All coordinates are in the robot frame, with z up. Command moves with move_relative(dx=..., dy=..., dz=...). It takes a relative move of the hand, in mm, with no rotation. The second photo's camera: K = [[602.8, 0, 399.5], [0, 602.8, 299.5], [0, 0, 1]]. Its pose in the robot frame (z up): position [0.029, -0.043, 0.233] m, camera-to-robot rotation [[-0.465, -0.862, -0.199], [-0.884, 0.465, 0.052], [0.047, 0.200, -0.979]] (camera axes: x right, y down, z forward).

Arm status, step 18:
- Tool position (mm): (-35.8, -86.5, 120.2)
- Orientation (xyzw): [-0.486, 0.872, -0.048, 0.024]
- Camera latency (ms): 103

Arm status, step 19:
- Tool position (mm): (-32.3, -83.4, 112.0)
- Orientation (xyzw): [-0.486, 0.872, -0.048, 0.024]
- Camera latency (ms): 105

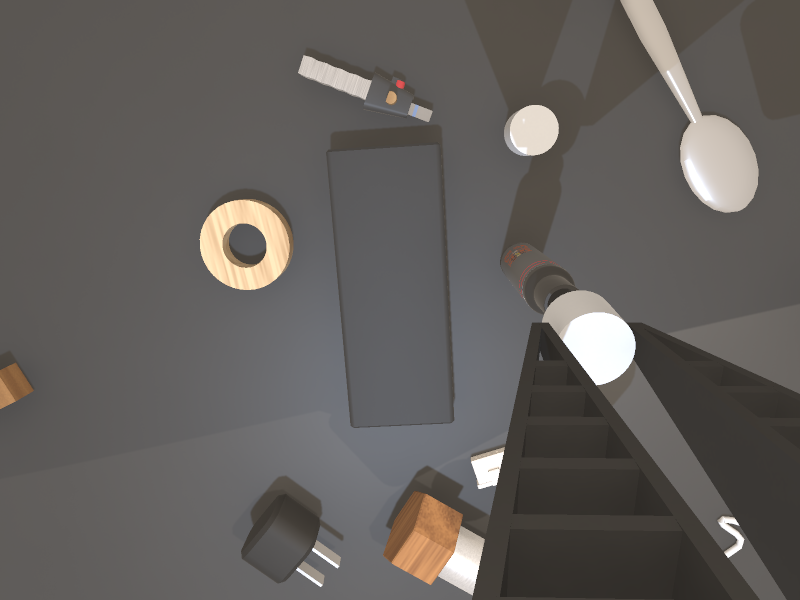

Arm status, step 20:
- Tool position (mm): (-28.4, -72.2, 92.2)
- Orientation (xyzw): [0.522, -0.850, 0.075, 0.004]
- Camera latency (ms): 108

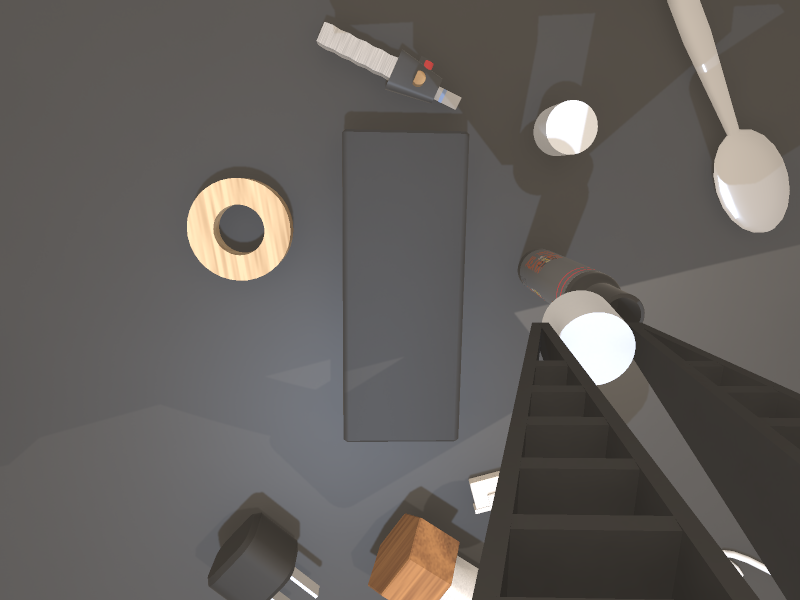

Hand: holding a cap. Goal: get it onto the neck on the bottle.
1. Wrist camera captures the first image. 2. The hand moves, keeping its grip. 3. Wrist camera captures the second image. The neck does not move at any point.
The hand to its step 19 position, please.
move_relative(dx=-3.9, dy=-11.2, dz=19.8)
